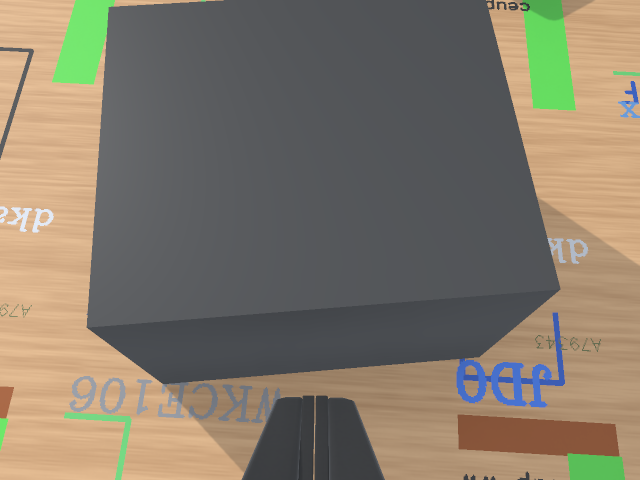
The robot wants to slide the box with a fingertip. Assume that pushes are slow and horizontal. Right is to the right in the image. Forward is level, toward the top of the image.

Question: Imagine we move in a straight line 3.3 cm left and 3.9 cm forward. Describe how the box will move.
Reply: It slides, and turns clockwise by about 25° (seen from above).

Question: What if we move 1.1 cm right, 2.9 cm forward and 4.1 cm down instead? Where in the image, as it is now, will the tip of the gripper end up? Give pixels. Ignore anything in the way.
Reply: [355, 319]

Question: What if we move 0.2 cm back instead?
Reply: [316, 422]

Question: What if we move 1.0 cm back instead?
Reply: [314, 463]
